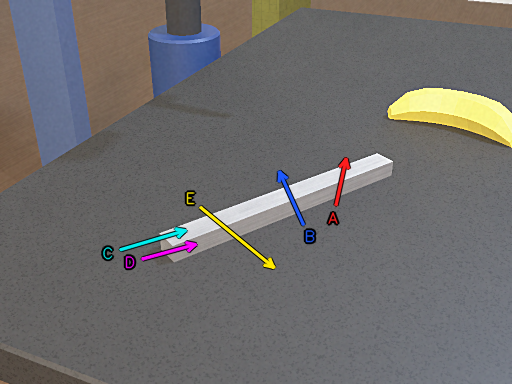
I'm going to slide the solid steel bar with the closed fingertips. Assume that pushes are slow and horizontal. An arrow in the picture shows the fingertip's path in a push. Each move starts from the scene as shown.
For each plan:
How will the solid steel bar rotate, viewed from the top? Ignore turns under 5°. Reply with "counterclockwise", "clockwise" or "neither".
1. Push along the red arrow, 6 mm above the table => counterclockwise
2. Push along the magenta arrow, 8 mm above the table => neither
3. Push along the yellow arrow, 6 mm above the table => counterclockwise
